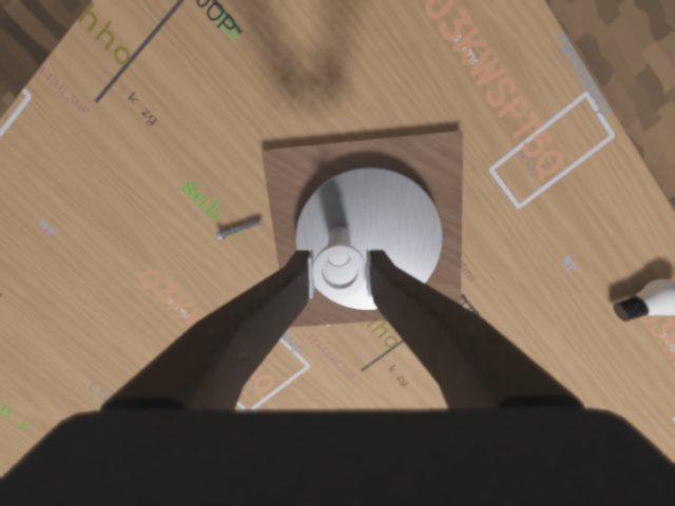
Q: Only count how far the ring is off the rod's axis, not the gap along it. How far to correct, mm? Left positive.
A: 1.2 mm
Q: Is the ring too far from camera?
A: No
